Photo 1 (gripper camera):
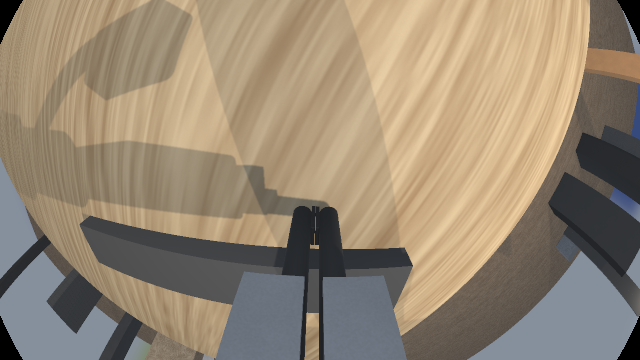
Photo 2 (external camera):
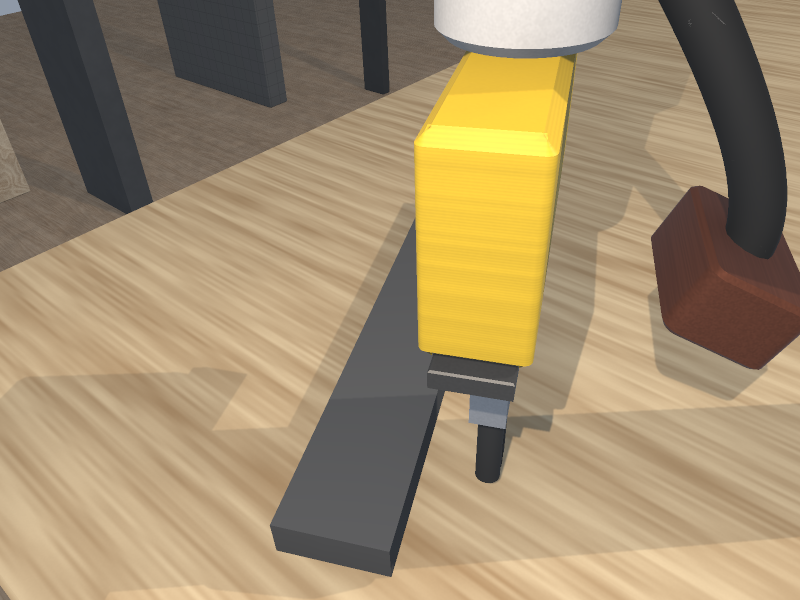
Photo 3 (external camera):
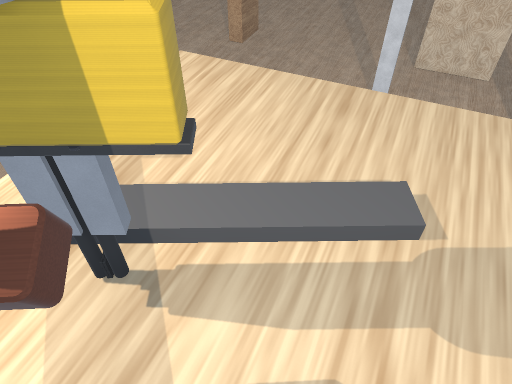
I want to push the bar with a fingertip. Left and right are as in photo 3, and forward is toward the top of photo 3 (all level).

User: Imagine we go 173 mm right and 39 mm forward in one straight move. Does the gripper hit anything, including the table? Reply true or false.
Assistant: true
